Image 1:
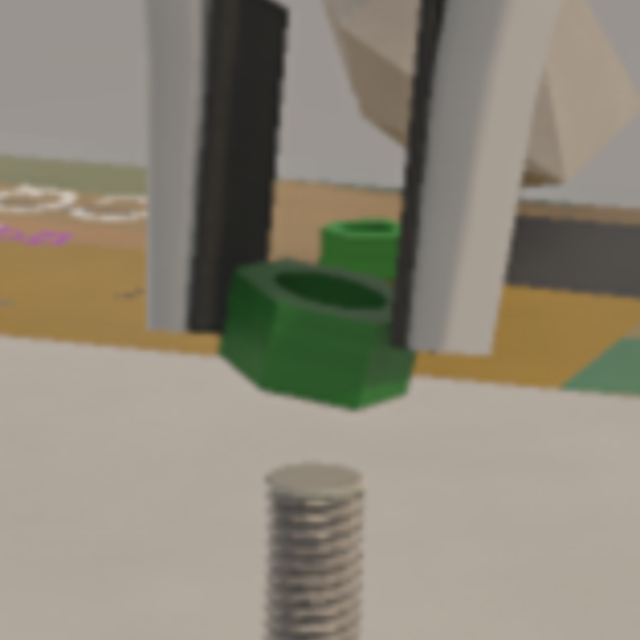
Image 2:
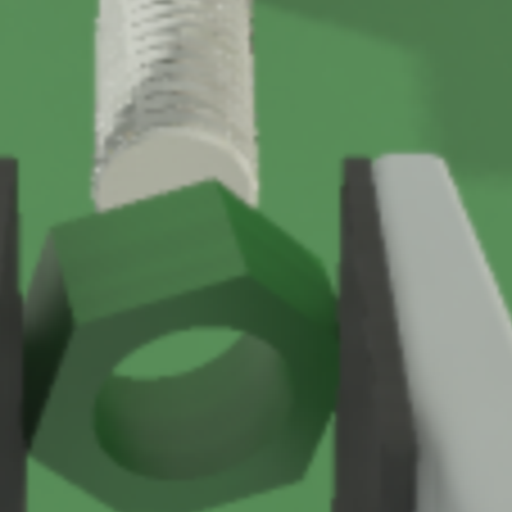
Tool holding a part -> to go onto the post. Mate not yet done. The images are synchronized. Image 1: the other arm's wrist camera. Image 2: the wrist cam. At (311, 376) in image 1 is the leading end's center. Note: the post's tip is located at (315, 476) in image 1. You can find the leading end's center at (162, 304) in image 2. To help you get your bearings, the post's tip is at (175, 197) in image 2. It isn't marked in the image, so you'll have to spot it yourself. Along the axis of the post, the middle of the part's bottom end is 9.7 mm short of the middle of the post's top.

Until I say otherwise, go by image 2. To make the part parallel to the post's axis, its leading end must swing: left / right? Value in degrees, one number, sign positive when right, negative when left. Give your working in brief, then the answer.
Leading end at (162, 304)
10 mm back along its center line: (199, 425)
If it were straight, that would be at (161, 426)
The difference has a component of 37.5 px right
At about 18.86 px/mm, that's 37.5 / 18.86 = 2.0 mm
Its rear end leans asin(2.0 / 10) = 12° that way, so its leading end points left
Final answer: +12
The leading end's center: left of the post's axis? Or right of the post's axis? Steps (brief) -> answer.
Leading end at (162, 304), post at (175, 197)
Gap along the axis ≈ 9.7 mm
Pushed straight on, it lands at (163, 197)
Its miss has a component of 11.7 px left
Scale that way ≈ 17.04 px/mm
Offset = 11.7 / 17.04 = 0.7 mm
Final answer: left
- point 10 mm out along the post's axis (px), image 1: (318, 373)
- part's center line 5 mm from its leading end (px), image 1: (322, 326)
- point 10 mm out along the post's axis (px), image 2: (174, 308)
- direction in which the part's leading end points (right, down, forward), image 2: [-0.20, -0.63, 0.75]
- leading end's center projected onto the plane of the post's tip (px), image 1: (308, 475)
